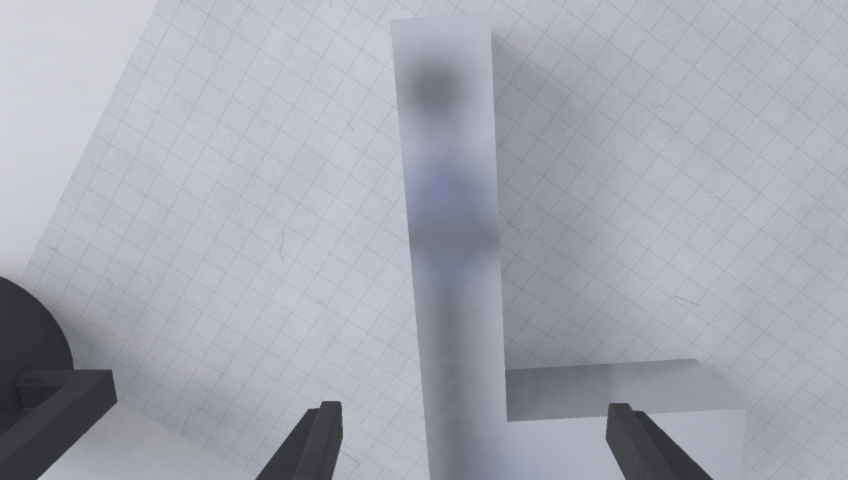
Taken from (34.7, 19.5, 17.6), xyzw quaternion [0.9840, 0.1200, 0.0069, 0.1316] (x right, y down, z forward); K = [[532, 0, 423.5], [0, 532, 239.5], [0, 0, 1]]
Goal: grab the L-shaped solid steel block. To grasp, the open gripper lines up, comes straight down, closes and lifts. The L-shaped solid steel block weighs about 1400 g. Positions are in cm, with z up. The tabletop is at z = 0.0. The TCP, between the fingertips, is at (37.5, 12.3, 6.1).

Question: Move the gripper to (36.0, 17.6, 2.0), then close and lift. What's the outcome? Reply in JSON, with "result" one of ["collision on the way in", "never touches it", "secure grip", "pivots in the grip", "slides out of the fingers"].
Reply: {"result": "pivots in the grip"}
